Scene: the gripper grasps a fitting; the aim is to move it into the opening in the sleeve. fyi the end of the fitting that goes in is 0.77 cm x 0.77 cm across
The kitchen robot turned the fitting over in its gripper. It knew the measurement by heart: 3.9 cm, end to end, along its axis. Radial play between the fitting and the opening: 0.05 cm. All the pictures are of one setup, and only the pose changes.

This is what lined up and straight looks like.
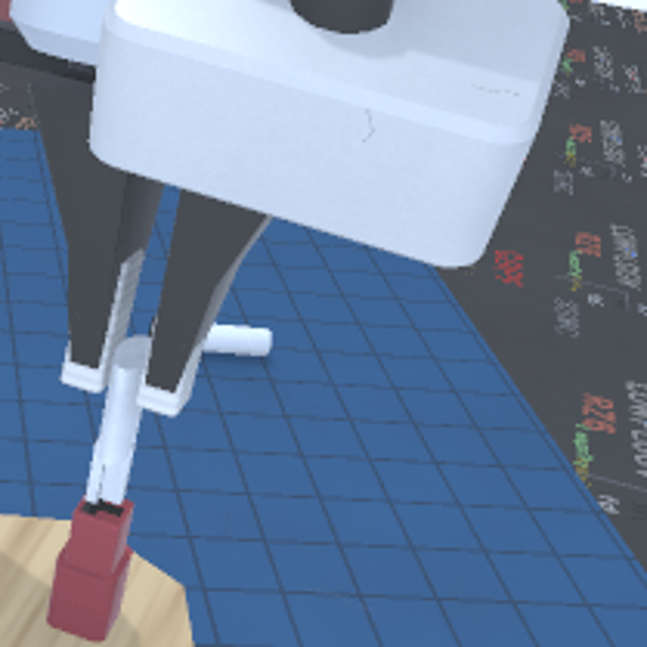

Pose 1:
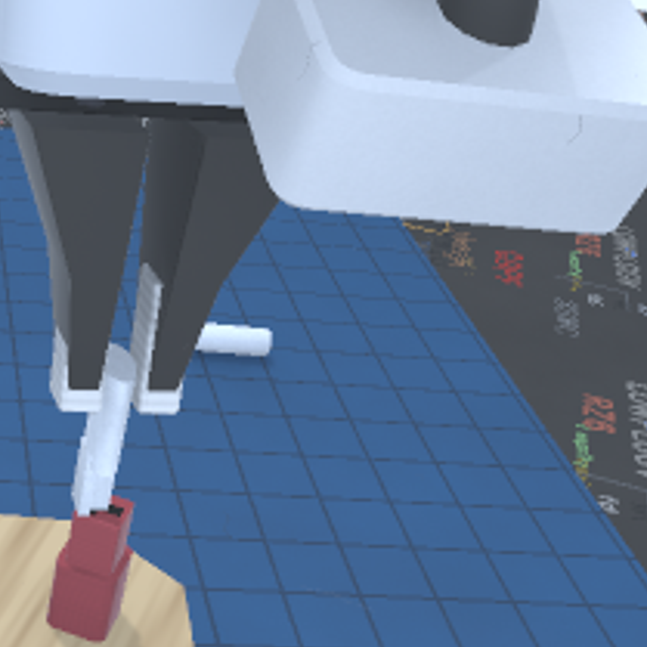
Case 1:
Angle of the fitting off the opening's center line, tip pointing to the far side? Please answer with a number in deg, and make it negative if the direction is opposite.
0.0

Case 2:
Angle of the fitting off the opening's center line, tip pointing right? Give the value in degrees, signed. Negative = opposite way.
0.0

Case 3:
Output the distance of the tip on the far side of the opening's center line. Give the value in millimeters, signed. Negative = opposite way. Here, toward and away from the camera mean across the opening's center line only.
-0.8
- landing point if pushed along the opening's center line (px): x=90, y=506

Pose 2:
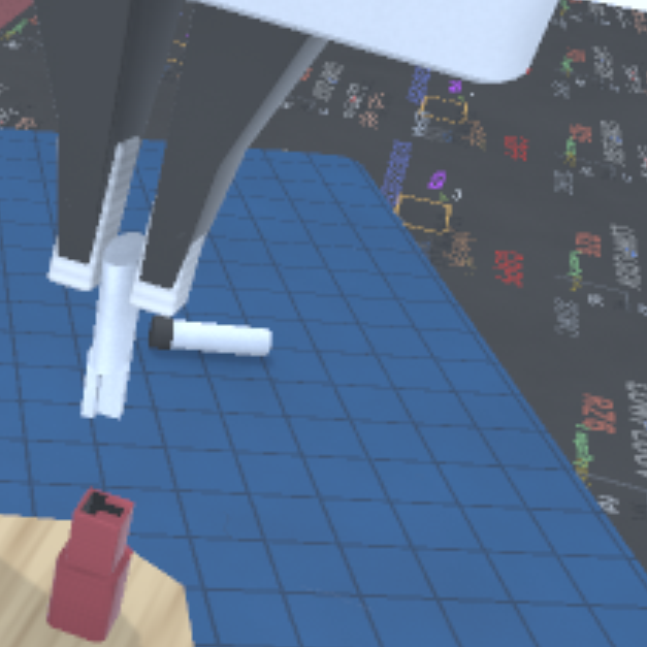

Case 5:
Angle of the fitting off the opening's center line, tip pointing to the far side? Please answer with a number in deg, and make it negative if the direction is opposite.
1.7

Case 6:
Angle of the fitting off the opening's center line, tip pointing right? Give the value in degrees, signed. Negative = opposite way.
2.1

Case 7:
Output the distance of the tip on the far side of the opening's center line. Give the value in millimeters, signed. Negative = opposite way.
-4.8
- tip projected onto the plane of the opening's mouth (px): x=84, y=515

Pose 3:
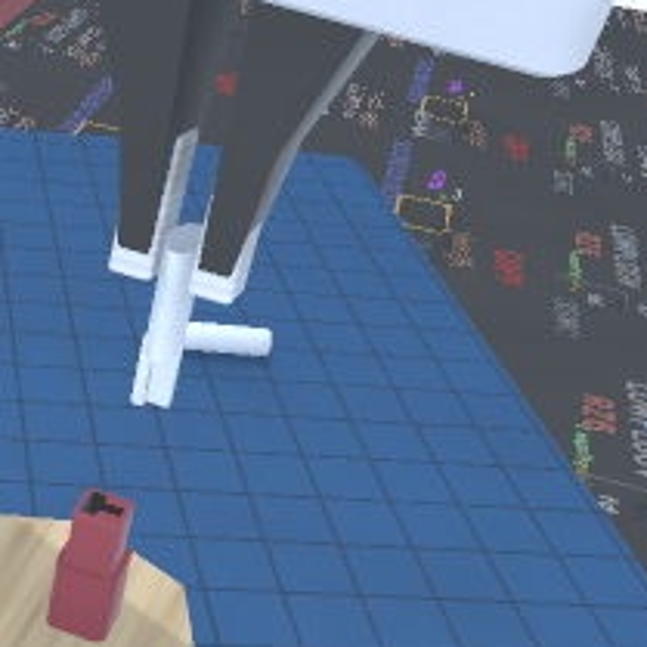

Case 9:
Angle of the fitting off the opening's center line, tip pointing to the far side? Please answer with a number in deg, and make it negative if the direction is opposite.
0.0

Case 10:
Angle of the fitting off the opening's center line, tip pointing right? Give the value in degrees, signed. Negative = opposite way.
0.0

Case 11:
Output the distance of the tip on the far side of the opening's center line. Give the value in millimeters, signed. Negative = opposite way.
3.0
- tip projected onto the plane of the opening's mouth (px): x=130, y=504

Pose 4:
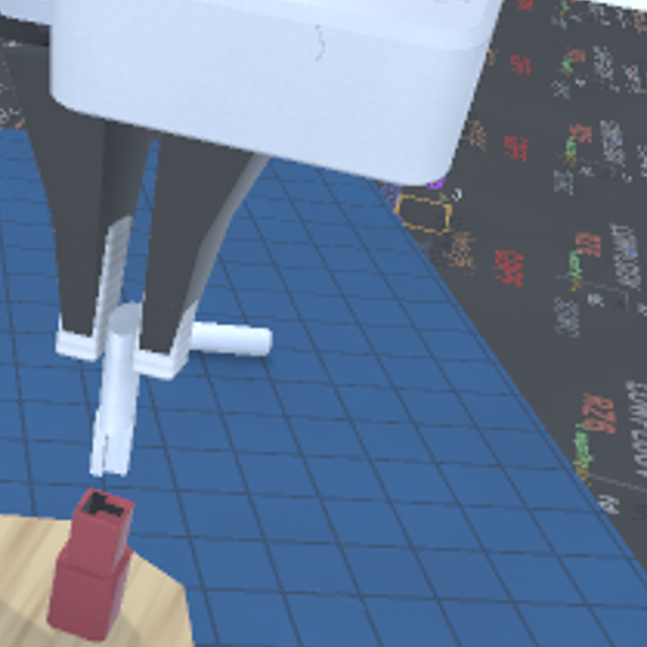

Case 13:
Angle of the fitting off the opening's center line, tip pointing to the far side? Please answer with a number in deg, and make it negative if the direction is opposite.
-0.6

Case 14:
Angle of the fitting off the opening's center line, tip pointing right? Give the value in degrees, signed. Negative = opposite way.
3.7

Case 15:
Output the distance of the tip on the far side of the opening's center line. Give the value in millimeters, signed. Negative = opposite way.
3.2
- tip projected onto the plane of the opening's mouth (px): x=105, y=498

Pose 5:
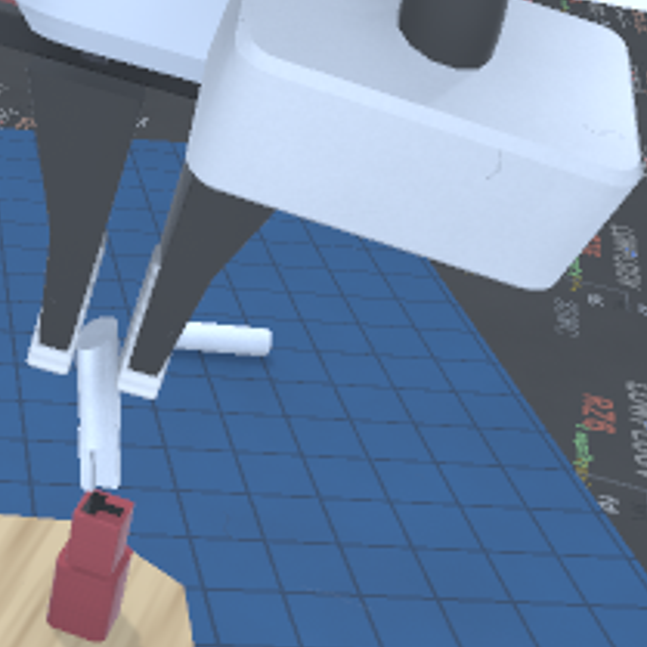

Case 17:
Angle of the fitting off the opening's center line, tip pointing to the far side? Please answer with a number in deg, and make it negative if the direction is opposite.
-1.1

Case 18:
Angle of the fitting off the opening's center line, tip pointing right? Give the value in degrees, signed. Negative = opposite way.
11.0

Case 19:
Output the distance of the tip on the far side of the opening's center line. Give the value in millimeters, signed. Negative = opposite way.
1.6
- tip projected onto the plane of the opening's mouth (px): x=99, y=501

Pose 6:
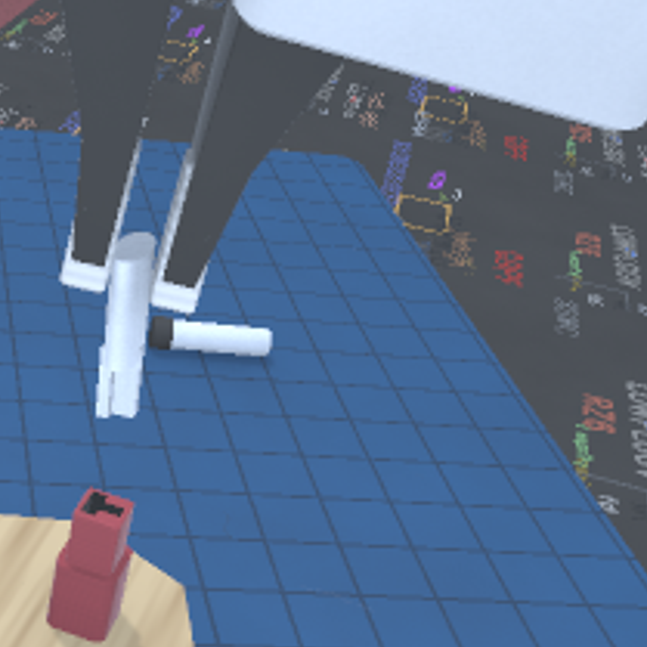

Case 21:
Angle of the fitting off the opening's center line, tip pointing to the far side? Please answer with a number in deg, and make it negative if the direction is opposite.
-1.1

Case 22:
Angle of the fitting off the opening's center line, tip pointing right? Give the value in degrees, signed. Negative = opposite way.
4.7

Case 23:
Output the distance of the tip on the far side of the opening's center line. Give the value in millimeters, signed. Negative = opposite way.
-1.1
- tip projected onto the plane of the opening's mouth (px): x=99, y=508

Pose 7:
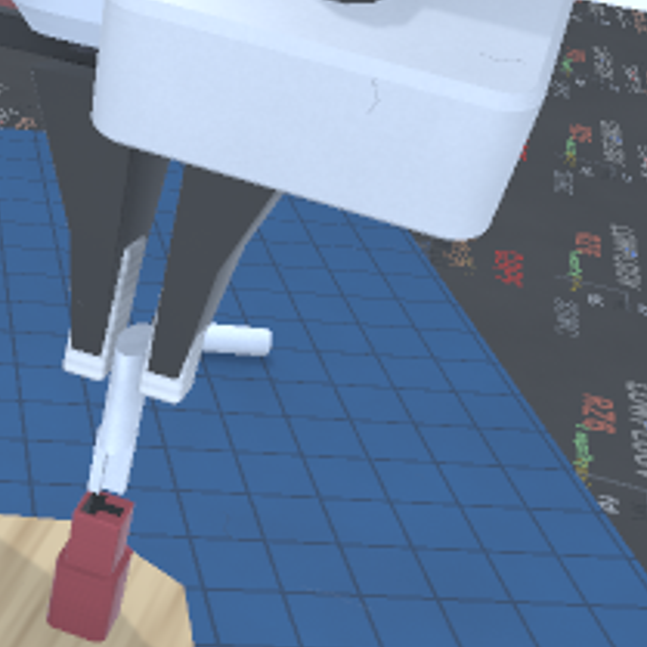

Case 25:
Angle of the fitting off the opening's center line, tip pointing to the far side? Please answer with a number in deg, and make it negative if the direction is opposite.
-0.5

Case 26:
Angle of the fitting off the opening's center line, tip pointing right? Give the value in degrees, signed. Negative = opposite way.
0.2

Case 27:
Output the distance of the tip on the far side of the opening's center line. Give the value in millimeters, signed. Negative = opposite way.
0.1
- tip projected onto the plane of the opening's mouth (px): x=104, y=506
